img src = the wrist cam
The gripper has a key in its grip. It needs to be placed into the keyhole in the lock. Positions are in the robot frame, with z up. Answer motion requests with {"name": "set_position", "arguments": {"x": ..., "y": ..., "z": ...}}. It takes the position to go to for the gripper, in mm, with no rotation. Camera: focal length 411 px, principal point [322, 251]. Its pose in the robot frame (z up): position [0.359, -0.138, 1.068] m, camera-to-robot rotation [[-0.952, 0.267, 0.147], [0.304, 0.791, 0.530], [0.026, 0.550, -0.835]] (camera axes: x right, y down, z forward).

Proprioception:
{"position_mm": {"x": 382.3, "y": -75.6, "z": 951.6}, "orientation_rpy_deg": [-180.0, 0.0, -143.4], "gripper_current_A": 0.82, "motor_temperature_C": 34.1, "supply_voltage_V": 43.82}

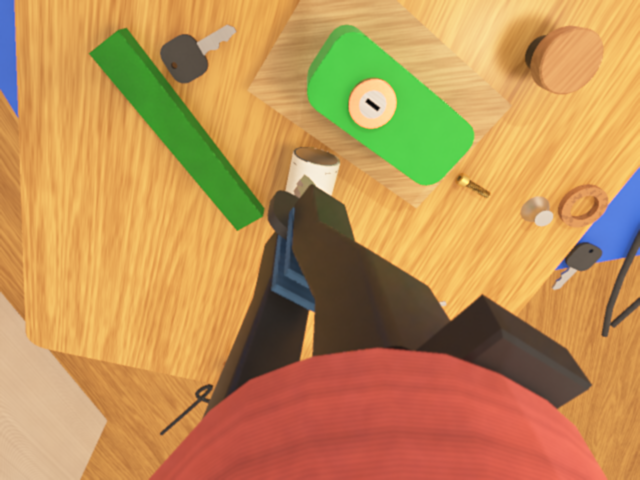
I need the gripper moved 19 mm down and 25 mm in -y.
{"name": "set_position", "arguments": {"x": 382.3, "y": -100.6, "z": 932.6}}

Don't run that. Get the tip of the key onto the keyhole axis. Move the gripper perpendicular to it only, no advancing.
{"name": "set_position", "arguments": {"x": 344.6, "y": -74.9, "z": 951.6}}
